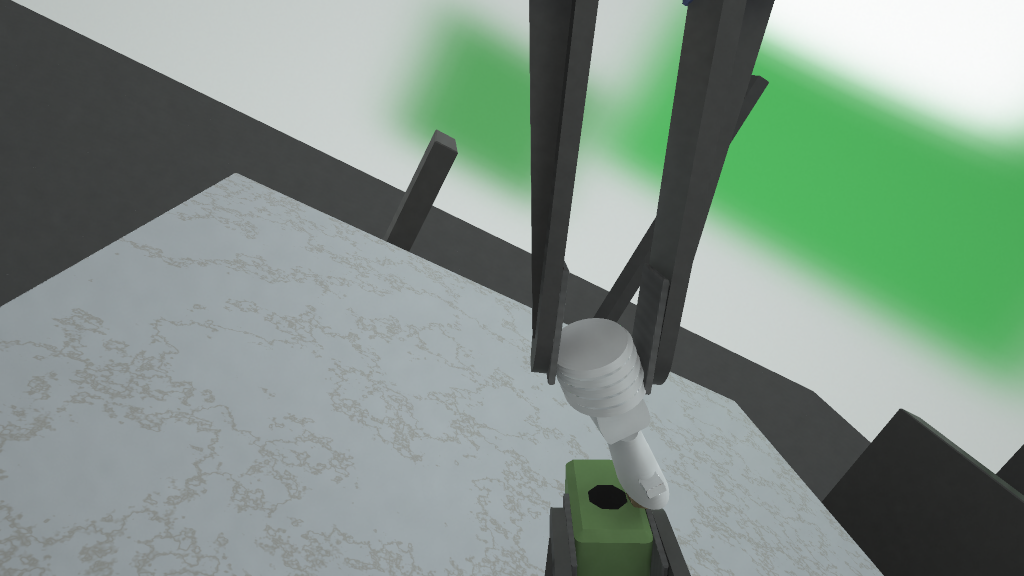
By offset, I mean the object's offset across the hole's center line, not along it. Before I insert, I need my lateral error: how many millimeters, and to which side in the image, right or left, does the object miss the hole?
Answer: 10.6 mm, right

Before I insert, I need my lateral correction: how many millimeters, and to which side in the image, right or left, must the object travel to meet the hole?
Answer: 10.6 mm, left

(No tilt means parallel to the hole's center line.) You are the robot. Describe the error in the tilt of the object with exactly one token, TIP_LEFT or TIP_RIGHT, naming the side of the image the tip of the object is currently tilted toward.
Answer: TIP_RIGHT

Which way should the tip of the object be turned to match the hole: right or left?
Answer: Left

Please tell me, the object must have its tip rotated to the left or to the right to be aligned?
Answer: To the left.

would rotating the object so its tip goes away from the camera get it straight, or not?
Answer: no

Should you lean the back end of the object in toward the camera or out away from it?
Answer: away

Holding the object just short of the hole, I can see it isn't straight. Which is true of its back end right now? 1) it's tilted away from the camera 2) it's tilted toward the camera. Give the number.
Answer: 2
